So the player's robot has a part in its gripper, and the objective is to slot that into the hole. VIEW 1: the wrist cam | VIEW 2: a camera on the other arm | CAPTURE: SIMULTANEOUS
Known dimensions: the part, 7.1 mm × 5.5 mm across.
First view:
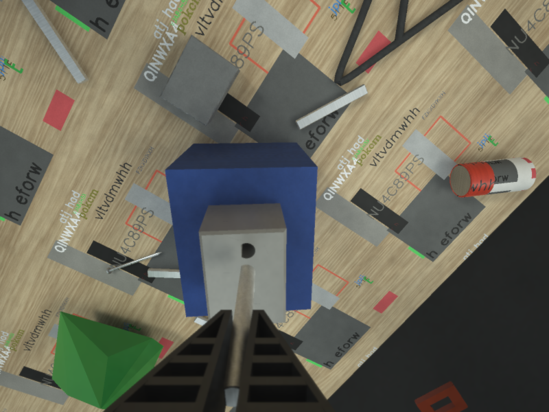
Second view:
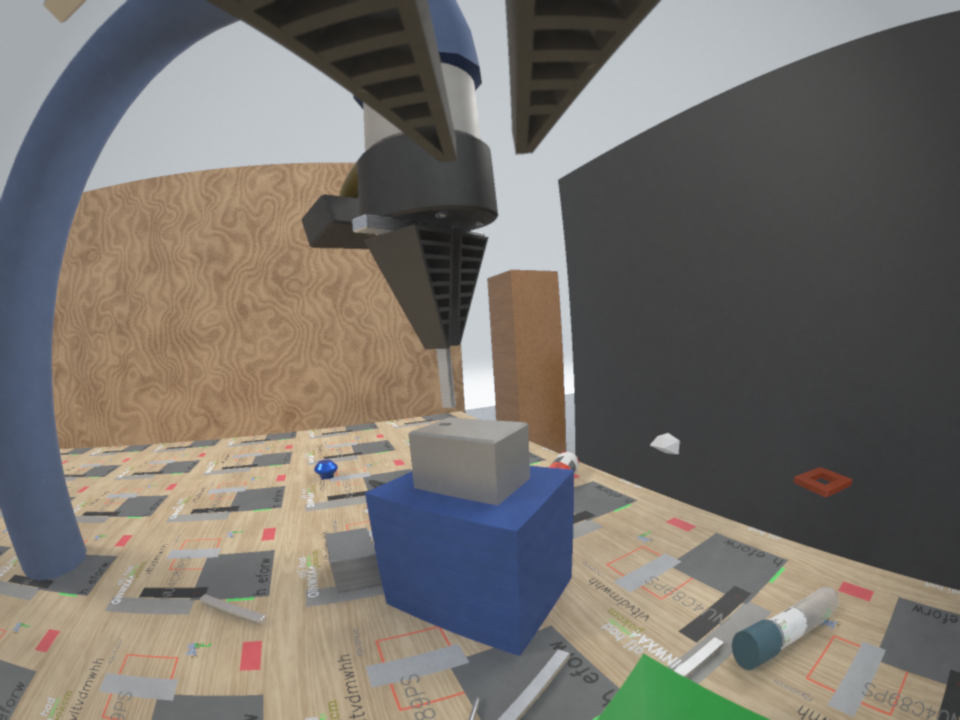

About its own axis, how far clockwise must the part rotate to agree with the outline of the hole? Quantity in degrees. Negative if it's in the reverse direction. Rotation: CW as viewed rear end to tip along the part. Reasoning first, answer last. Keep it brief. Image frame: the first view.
Across its tip, its midline runs from (239, 271) to (253, 271)
Matched to the hole, that would run from (239, 271) to (253, 271)
So it's rolled about 0°
Final answer: 0

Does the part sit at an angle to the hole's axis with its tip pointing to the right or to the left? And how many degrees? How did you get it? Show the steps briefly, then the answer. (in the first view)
Tip at (246, 271)
50 mm back along its center line: (234, 386)
If it were straight, that would be at (243, 385)
The difference has a component of 9.5 px to the left
At about 4.1 px/mm, that's 9.5 / 4.1 = 2.3 mm
Its rear end leans asin(2.3 / 50) = 3° that way, so its tip points to the right
Final answer: 3° right

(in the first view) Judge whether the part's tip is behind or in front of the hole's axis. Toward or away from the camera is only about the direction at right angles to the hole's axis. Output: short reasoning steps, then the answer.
The first view: tip at (246, 271), hole at (246, 250)
The second view: tip at (449, 407), hole at (444, 424)
Let g be the gap along the axis, d the offset away from the first view's camera, and s the offset to the right in the first view
s ≈ 0.2 mm
In the first view it looks 8.3 mm out along the axis: 0.49 g + 0.87 d = 8.3
In the second view it looks 9.0 mm out along the axis: 0.97 g - 0.15 d + 0.17 s = 9.0
Solving: g = 9.9 mm, d = 4.0 mm
Final answer: behind

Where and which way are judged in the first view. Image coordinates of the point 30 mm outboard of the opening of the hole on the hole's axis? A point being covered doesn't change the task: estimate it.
(245, 295)

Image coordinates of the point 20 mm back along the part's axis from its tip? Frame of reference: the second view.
(445, 369)

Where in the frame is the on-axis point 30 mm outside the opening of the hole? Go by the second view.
(440, 369)

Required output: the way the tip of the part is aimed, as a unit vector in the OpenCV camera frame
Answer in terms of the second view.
[0.09, 0.99, 0.11]

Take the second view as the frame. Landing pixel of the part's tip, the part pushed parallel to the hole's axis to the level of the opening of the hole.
(450, 425)

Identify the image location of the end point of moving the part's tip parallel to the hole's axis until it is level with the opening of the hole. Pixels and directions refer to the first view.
(246, 258)

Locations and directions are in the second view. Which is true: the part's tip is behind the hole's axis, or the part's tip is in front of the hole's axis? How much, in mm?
2.4 mm in front

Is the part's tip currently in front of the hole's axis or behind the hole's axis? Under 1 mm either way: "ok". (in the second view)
in front

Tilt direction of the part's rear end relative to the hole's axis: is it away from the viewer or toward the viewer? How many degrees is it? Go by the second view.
2° toward

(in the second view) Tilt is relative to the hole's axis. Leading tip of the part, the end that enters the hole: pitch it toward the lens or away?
Toward the lens
